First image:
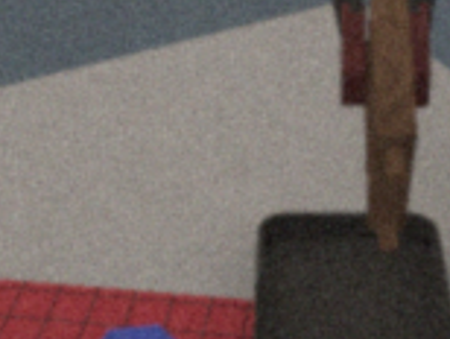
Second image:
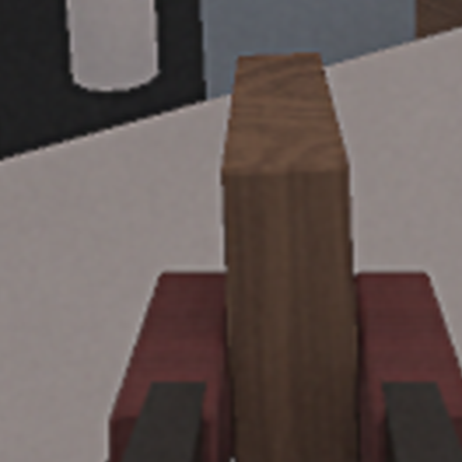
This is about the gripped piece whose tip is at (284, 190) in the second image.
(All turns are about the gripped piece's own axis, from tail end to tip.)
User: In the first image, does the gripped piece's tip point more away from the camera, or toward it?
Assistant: Toward
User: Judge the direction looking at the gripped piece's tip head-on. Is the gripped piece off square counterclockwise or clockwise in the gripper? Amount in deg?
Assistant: 2° clockwise
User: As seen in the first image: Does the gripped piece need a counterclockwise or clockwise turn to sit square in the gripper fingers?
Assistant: Counterclockwise
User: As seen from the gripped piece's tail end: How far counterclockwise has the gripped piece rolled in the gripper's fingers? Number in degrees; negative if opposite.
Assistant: 2
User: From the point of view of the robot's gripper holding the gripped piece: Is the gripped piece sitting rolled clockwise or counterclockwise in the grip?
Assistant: Counterclockwise
